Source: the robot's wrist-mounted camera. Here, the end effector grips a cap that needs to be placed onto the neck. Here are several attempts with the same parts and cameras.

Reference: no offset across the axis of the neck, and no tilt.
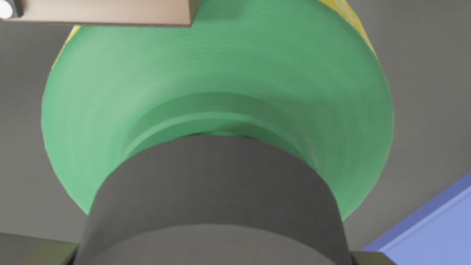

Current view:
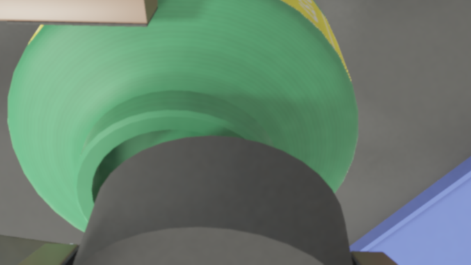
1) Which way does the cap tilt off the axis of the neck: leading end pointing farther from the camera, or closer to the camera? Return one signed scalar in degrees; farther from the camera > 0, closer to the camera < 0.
-1
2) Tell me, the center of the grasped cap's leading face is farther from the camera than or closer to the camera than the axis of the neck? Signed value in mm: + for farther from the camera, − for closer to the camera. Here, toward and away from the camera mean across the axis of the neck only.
-0.9

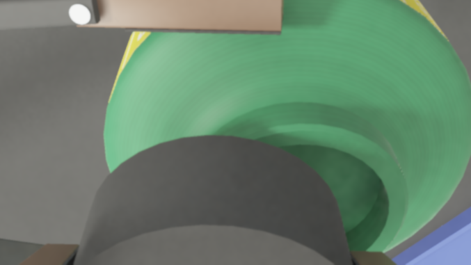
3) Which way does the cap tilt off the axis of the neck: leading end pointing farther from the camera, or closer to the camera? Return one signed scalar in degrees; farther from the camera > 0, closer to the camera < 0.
0
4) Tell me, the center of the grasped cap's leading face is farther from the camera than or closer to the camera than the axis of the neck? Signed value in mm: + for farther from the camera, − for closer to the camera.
0.7

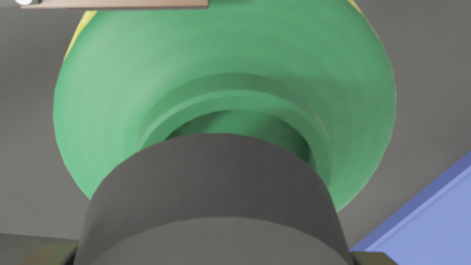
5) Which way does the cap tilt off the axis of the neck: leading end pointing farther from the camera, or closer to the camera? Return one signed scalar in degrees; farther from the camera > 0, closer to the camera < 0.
0
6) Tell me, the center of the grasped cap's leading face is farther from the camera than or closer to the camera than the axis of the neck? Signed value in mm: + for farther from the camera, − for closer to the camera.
2.6

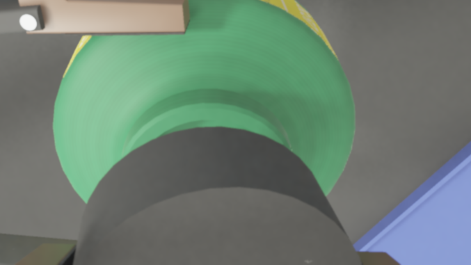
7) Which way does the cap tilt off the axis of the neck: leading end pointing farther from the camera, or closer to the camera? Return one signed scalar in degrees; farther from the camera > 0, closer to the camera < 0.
6
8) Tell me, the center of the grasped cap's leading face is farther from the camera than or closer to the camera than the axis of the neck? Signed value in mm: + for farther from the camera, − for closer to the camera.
-8.9

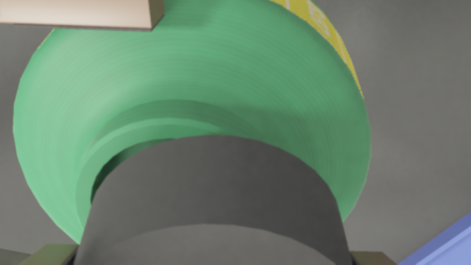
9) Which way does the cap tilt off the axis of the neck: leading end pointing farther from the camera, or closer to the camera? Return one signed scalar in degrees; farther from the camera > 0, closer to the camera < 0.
-3

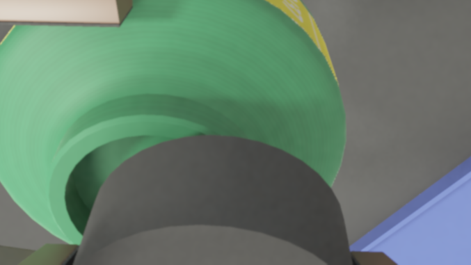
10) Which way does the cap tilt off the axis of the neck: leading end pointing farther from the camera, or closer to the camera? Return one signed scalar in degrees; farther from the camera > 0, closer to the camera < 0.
-1
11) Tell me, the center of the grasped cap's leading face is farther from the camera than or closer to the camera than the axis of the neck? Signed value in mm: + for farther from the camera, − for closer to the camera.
1.2

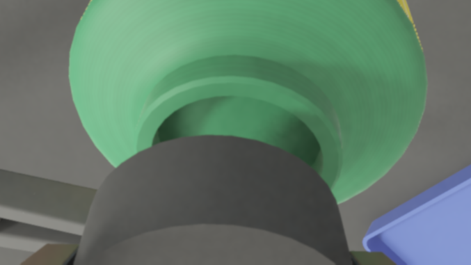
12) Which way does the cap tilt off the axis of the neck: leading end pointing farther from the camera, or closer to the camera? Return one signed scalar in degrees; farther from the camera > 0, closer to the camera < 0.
6
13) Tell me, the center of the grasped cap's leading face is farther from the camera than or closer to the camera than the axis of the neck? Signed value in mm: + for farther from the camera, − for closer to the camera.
7.0
